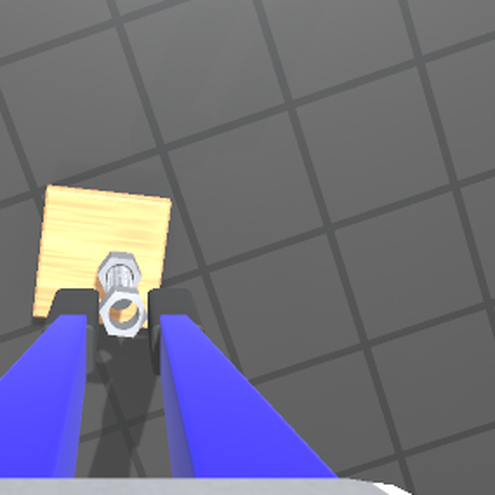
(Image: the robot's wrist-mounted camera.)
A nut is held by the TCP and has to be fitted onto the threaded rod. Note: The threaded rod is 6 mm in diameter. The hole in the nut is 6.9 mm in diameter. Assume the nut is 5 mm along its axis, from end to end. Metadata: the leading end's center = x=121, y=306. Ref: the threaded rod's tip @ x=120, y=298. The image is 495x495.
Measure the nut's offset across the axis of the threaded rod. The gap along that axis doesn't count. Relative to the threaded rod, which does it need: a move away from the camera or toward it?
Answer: toward

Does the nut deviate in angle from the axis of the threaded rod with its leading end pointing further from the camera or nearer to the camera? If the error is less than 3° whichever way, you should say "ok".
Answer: Further

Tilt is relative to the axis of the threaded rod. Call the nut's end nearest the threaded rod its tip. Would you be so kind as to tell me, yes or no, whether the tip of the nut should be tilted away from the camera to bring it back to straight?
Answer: No

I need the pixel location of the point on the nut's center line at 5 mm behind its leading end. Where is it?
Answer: x=124, y=314

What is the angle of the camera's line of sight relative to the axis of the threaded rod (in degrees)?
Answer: 25

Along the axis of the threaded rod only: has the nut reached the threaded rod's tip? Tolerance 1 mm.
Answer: Yes

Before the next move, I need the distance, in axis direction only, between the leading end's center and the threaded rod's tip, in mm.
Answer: 0.9

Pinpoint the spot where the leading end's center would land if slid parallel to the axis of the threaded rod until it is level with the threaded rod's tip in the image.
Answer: x=121, y=305
